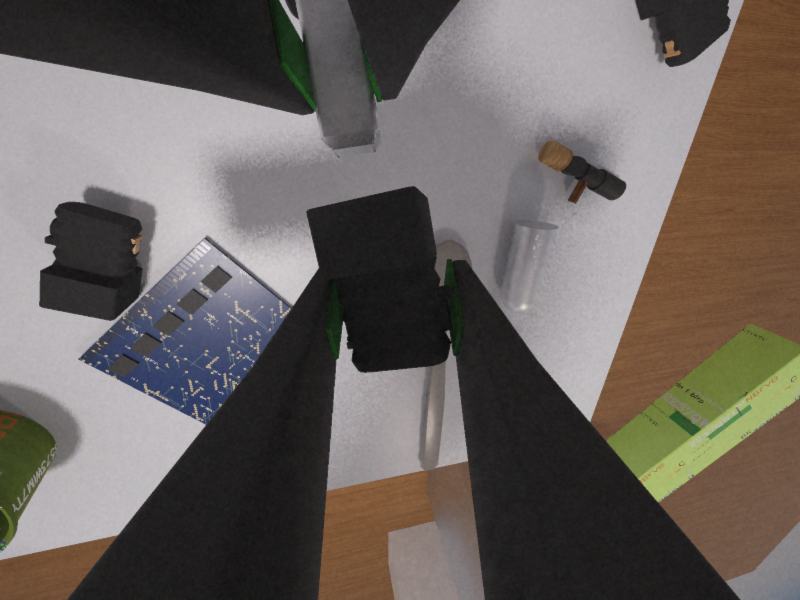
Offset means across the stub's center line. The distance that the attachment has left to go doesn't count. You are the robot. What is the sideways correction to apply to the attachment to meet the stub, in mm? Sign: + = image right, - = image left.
-1.9 mm
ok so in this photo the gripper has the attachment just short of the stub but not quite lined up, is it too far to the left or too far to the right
too far to the right
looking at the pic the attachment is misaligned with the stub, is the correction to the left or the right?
to the left
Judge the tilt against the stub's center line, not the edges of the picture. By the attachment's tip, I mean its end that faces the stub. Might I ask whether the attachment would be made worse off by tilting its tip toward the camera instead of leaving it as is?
No
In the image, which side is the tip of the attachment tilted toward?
Left
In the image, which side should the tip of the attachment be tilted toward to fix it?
Right
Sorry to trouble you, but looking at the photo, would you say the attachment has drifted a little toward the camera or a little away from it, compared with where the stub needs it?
toward
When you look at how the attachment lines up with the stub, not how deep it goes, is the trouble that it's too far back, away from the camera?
No
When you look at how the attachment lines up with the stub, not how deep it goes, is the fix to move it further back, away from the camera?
Yes
